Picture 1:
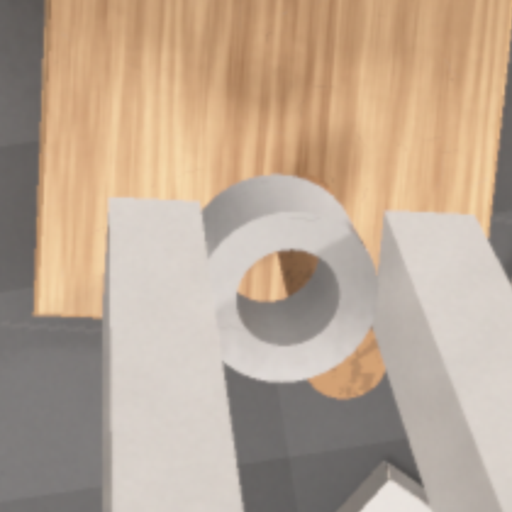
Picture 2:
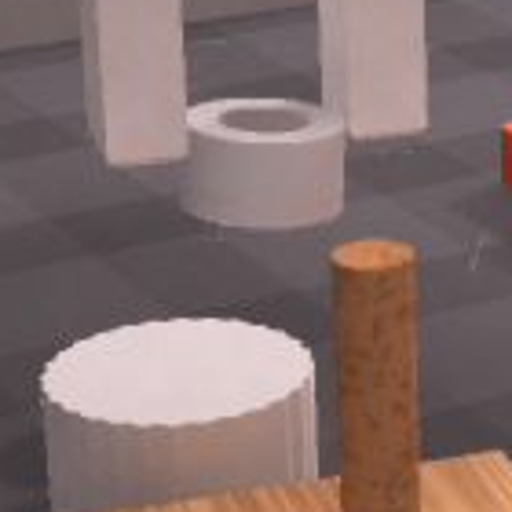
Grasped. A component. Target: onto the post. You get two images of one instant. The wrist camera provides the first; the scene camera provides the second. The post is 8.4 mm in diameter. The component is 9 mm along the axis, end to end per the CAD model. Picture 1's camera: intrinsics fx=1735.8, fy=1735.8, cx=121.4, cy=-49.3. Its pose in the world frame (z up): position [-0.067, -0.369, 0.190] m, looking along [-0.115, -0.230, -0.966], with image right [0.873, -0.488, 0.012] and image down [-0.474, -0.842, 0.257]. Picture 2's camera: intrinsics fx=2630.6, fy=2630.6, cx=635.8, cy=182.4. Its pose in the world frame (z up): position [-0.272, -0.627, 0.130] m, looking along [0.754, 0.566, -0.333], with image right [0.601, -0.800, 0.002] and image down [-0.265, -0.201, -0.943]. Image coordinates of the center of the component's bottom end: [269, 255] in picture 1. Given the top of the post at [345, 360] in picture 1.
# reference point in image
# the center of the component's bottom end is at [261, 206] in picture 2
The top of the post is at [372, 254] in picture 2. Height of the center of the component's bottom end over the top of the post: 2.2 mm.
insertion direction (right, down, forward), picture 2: [0.00, 0.94, 0.33]
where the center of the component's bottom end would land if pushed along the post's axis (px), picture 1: [267, 245]
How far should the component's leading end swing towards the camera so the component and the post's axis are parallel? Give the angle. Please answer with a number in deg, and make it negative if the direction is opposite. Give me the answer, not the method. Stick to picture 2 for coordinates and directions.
-2
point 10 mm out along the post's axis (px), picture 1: [359, 412]
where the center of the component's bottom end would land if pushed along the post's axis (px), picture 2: [262, 226]
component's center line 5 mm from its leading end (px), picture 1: [279, 277]
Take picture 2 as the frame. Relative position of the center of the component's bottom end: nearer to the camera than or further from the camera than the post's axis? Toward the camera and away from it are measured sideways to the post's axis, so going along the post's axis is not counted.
further
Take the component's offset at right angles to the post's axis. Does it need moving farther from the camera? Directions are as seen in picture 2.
No.
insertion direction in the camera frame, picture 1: [-0.01, -0.26, 0.97]
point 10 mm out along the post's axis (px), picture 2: [369, 161]
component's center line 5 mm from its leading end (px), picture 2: [262, 160]
